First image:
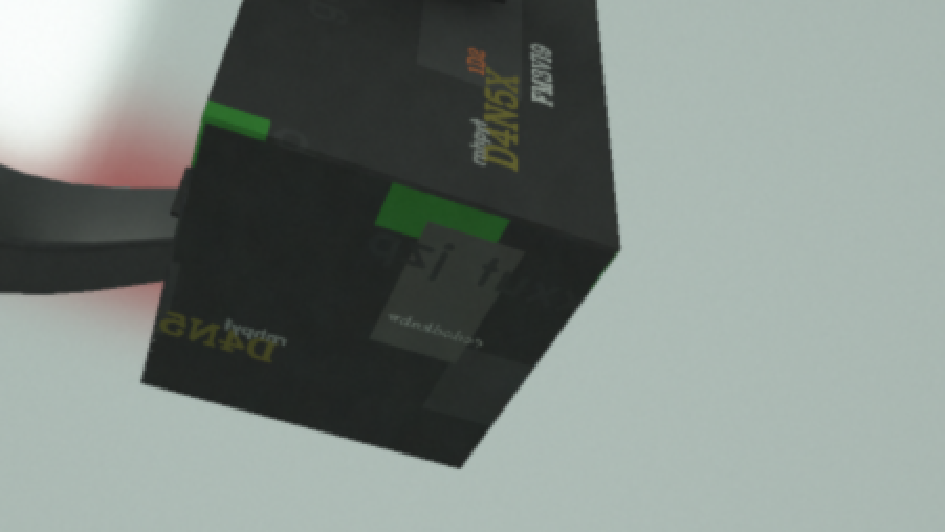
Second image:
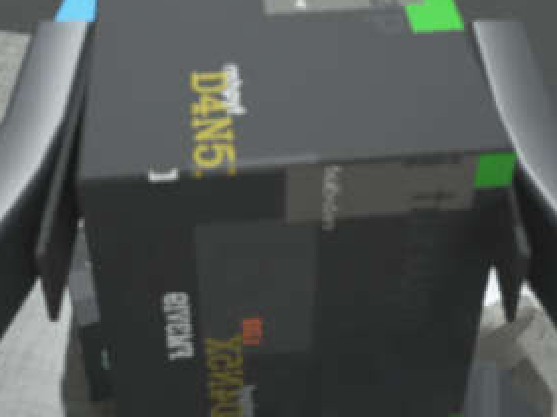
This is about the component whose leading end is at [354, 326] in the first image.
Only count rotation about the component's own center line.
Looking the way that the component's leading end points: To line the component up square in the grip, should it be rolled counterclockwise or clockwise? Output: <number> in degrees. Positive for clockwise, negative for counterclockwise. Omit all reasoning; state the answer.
5

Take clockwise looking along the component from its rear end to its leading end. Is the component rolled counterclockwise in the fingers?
yes
